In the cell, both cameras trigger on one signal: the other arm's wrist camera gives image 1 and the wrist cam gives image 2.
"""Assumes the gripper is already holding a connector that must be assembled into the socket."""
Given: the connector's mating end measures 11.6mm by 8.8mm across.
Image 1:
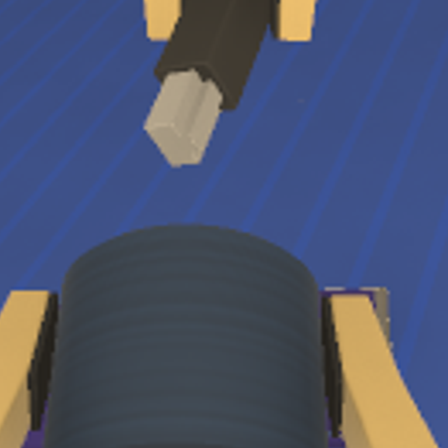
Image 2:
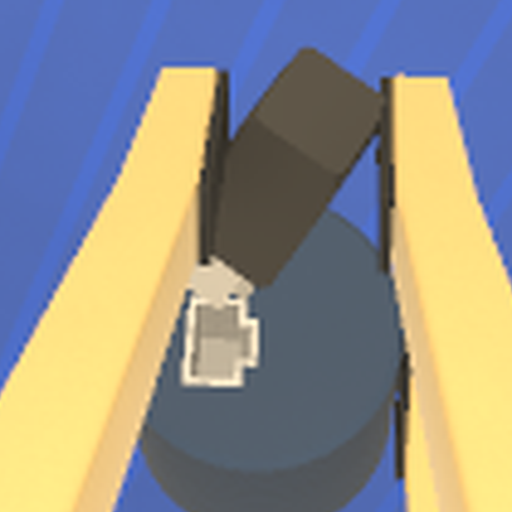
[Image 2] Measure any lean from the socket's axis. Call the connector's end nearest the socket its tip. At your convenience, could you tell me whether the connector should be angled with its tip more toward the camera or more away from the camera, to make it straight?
Toward
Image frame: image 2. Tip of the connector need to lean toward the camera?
Yes
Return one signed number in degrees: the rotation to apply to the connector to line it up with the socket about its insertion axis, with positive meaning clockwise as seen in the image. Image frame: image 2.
-28
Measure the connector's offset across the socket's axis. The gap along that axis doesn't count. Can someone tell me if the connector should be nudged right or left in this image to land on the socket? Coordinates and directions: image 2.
It should be nudged left.
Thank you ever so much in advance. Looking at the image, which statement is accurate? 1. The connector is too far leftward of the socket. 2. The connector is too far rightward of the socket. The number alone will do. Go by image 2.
2
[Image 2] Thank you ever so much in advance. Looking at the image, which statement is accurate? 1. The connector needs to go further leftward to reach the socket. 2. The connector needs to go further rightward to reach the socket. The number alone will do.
1
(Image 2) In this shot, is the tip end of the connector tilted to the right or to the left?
It's tilted to the left.
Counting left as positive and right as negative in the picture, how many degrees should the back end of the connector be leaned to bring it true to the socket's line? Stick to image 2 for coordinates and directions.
16°
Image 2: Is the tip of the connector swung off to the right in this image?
No.
